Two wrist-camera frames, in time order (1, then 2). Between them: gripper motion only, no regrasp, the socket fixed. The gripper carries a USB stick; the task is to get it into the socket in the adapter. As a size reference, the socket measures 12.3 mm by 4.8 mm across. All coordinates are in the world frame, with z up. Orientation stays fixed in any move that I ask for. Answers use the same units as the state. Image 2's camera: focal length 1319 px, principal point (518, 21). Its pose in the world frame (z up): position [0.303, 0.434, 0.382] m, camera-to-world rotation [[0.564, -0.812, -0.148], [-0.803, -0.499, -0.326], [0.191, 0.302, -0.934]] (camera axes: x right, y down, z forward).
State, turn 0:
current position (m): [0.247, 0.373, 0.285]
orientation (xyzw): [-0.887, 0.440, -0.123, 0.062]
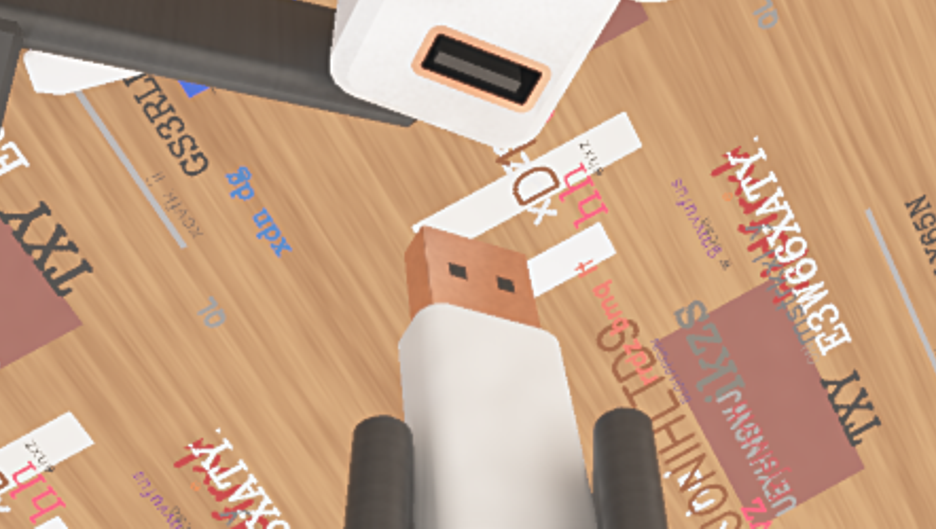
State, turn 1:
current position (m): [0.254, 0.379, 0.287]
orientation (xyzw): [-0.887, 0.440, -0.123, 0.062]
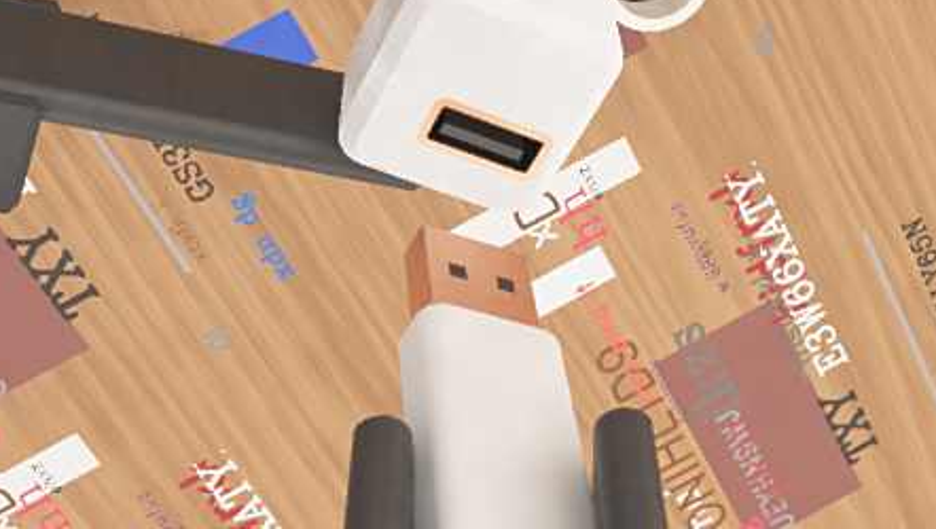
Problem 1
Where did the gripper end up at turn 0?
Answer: [0.247, 0.373, 0.285]
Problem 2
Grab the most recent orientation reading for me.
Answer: [-0.887, 0.440, -0.123, 0.062]
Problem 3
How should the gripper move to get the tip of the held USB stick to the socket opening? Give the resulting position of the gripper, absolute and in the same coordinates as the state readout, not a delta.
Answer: [0.262, 0.380, 0.275]
